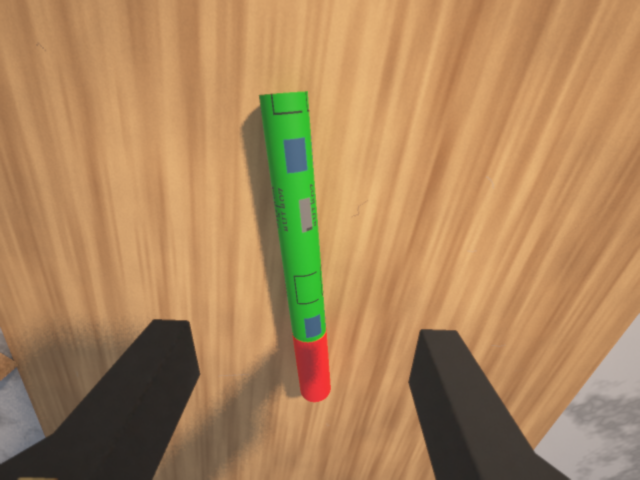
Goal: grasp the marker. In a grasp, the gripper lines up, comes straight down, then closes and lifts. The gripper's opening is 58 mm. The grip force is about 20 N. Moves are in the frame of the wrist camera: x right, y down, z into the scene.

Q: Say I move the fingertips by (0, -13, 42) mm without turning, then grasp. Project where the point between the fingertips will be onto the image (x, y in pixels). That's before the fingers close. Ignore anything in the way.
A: (309, 283)

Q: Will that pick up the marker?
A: No
